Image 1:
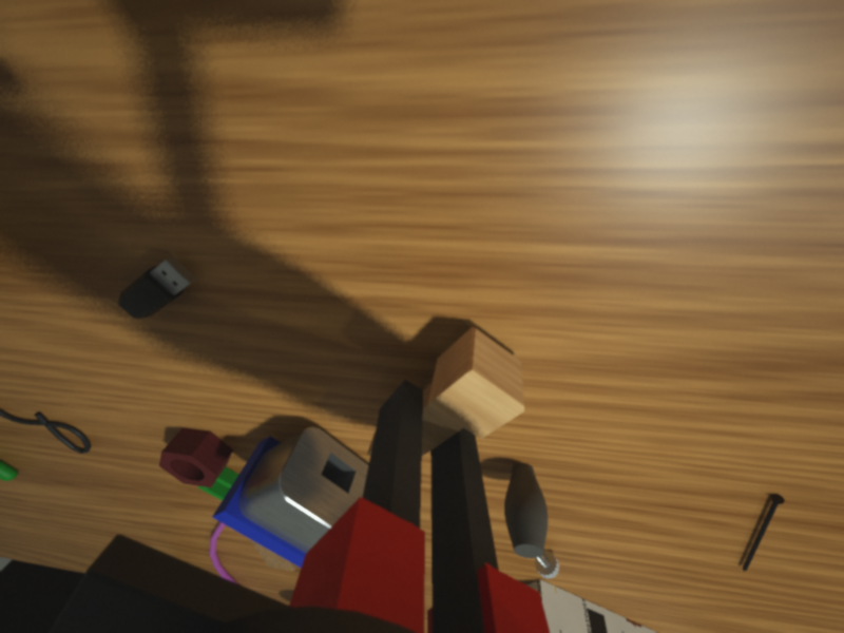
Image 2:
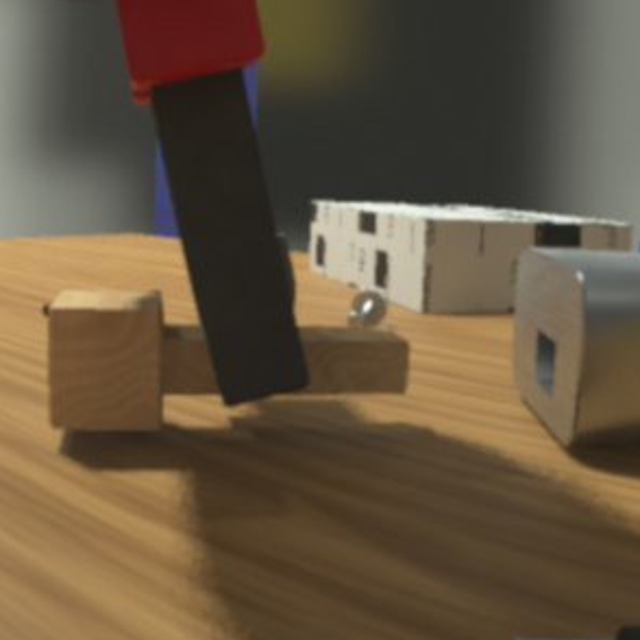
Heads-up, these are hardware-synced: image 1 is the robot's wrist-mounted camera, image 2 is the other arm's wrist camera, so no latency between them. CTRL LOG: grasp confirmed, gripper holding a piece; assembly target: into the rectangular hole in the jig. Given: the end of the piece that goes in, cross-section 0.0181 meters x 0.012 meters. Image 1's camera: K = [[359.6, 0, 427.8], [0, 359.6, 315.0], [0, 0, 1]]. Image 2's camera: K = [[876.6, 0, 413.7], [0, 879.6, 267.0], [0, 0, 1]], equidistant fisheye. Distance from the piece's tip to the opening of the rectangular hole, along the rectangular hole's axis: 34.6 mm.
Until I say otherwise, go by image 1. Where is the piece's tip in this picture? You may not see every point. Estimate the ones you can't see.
(385, 452)
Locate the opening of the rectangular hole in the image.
(339, 472)
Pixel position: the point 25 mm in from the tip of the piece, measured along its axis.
(415, 429)
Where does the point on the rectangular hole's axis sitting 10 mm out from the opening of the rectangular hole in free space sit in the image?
(351, 467)
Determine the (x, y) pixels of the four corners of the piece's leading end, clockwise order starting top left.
(374, 436), (401, 451), (396, 470), (368, 454)
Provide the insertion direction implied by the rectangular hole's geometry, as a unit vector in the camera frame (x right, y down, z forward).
[-0.74, 0.48, 0.46]
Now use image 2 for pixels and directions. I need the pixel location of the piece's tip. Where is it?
(399, 358)
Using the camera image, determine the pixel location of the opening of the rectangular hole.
(544, 362)
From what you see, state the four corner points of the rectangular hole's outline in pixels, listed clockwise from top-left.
(537, 328), (556, 343), (552, 398), (534, 379)
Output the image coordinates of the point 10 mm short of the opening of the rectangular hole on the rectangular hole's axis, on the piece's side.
(503, 361)
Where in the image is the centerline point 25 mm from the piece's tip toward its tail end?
(292, 359)
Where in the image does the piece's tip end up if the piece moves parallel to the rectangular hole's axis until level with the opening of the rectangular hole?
(544, 362)
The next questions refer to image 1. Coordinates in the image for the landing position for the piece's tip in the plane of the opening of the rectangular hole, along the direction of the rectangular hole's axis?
(339, 473)
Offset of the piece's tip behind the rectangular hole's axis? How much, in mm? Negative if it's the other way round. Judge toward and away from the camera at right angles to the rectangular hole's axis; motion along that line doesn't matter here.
0.1
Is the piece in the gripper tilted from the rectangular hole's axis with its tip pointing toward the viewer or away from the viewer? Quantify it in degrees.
away, 9°
